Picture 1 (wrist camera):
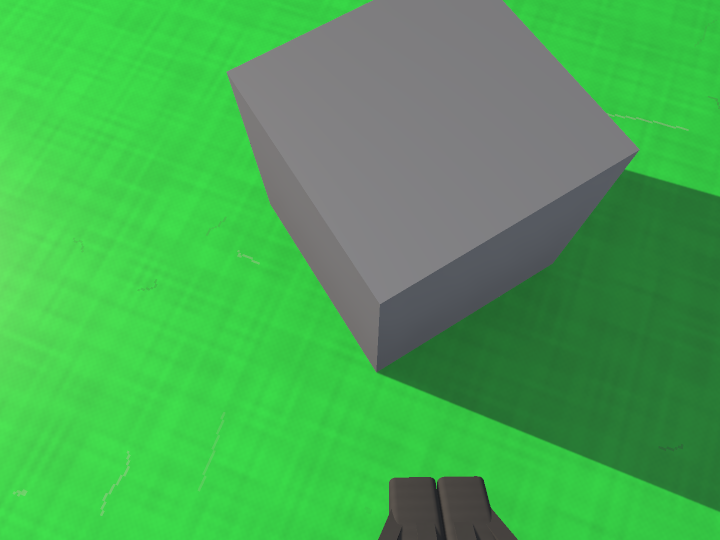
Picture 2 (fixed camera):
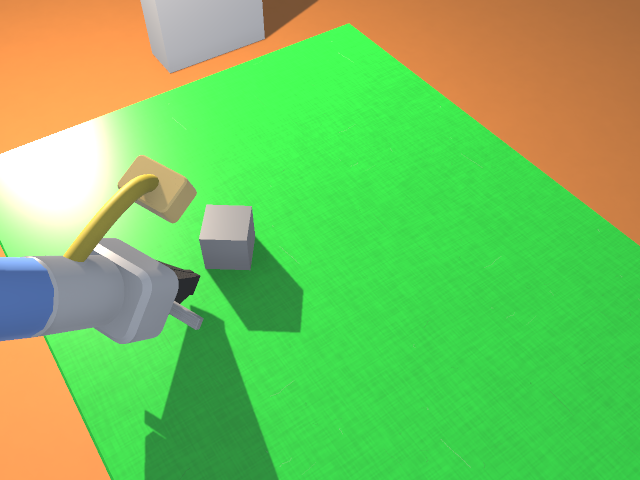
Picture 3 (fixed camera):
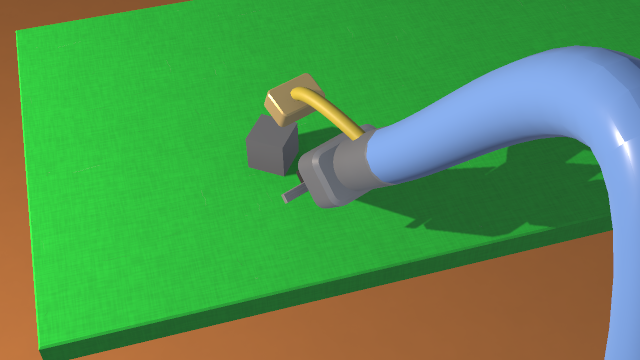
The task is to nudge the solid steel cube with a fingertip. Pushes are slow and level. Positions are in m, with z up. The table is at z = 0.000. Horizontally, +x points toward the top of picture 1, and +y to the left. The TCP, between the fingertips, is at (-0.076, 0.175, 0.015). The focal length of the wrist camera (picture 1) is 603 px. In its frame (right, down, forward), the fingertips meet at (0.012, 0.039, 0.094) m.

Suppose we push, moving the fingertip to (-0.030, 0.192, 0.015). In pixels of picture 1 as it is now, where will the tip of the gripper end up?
(329, 249)

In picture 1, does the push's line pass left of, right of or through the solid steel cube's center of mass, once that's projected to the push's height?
Left of it

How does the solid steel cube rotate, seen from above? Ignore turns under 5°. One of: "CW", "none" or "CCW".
CW

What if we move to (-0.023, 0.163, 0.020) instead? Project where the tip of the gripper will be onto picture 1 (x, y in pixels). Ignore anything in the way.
(486, 201)
